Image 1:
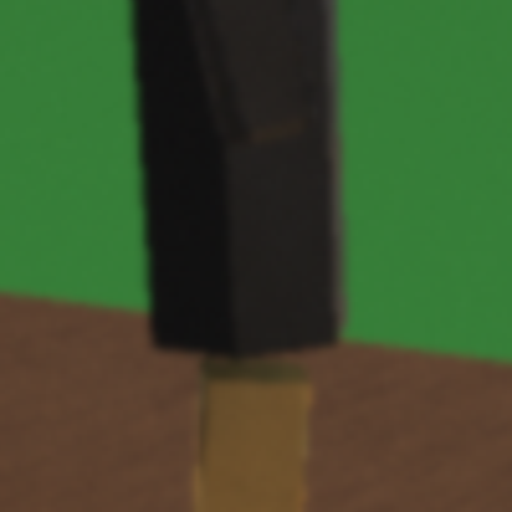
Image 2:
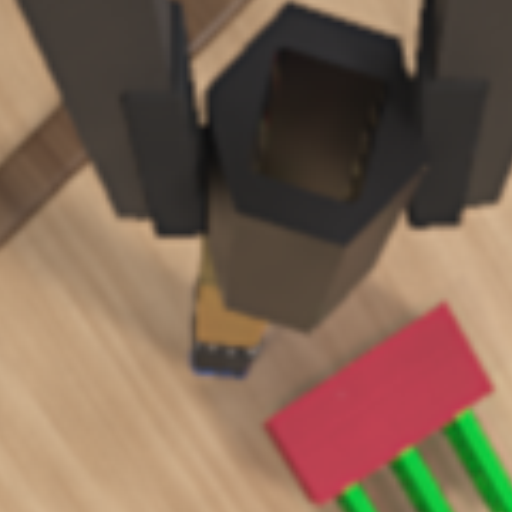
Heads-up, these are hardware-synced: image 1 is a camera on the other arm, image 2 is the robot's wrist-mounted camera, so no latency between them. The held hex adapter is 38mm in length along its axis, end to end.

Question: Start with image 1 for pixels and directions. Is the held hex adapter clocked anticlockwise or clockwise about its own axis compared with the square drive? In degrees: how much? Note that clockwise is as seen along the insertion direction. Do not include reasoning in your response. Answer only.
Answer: 10° clockwise

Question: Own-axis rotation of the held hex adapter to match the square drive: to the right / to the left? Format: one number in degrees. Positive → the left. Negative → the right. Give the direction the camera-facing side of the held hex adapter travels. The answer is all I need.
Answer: -10

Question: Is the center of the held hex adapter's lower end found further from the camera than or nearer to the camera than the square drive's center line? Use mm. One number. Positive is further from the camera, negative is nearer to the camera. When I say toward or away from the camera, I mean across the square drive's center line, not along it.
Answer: +4.5

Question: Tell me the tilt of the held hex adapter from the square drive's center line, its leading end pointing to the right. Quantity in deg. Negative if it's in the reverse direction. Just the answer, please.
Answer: +5

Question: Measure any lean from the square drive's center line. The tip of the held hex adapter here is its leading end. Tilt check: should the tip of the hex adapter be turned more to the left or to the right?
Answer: left
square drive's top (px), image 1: (253, 371)
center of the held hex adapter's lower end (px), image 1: (250, 338)
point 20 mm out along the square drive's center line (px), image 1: (264, 144)
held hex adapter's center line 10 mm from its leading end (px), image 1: (245, 228)
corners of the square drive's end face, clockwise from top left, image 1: (199, 359), (303, 362), (310, 384), (202, 381)
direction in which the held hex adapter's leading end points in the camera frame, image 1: [0.05, 0.94, 0.33]
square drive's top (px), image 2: (244, 243)
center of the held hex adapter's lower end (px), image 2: (287, 243)
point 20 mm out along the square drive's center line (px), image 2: (252, 211)
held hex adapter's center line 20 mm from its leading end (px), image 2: (301, 190)
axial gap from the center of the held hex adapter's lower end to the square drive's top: 2.1 mm
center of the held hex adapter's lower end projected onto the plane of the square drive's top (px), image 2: (285, 246)
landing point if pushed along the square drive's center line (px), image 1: (249, 361)

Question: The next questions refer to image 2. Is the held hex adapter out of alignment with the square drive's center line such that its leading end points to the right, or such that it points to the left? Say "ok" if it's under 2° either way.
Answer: ok

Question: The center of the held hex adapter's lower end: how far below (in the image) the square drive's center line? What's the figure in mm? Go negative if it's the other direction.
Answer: +0.3
